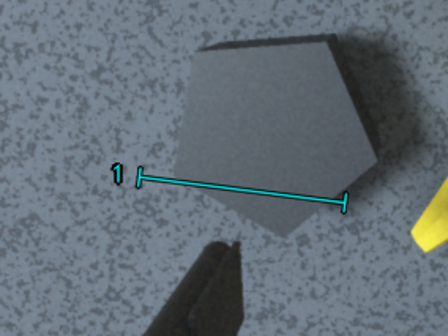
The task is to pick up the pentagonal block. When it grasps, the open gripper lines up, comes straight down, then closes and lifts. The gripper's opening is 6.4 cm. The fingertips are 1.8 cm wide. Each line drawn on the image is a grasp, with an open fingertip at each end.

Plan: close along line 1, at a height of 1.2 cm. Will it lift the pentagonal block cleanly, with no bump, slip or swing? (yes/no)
no
